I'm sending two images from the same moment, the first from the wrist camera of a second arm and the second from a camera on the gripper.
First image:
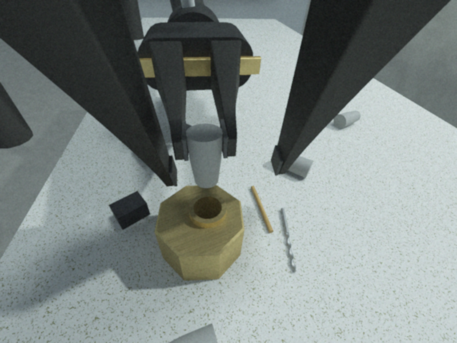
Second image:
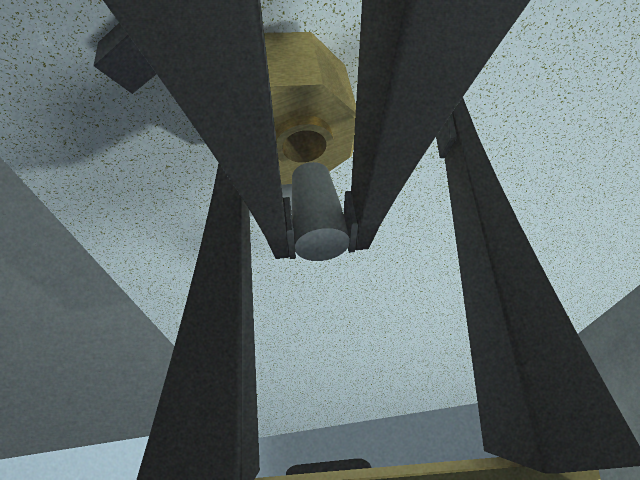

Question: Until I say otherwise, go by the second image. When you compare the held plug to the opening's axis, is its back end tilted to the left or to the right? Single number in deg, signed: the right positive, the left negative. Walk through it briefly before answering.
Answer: Leading end at (310, 175)
30 mm back along its center line: (320, 235)
If it were straight, that would be at (321, 238)
The difference has a component of 0.2 px to the left
At about 2.74 px/mm, that's 0.2 / 2.74 = 0.1 mm
Its back end leans asin(0.1 / 30) = 0° that way
Answer: 0

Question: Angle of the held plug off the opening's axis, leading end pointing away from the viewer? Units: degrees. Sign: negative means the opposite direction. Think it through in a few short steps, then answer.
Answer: If it were straight, the held plug would be seen about 50° from end-on
It's seen about 46° from end-on
Its back end leans 50 - 46 = 4° toward the viewer, so its leading end points away from the viewer
Answer: 4

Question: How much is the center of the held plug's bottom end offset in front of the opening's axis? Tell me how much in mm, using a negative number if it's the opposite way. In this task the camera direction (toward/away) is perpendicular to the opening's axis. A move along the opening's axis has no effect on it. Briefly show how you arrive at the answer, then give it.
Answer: The second image: leading end at (310, 175), opening at (304, 147)
The first image: leading end at (206, 179), opening at (207, 207)
Let g be the gap along the axis, d the offset away from the second image's camera, and s the offset to the right in the second image
s ≈ 0.5 mm
In the second image it looks 11.6 mm out along the axis: 0.72 g + 0.7 d = 11.6
In the first image it looks 17.3 mm out along the axis: 0.62 g - 0.78 d + 0.1 s = 17.3
Solving: g = 21.2 mm, d = -5.3 mm
Answer: 5.3
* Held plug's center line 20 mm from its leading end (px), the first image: (205, 154)
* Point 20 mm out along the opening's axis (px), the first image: (207, 187)
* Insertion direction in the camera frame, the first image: [-0.03, 0.73, 0.68]
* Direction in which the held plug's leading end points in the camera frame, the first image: [-0.02, 0.77, 0.64]
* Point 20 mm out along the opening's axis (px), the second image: (310, 182)
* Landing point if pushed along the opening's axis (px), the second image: (304, 138)
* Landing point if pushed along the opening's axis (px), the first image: (207, 201)

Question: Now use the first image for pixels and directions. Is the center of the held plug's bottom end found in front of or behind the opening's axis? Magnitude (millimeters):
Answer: 5.3 mm behind
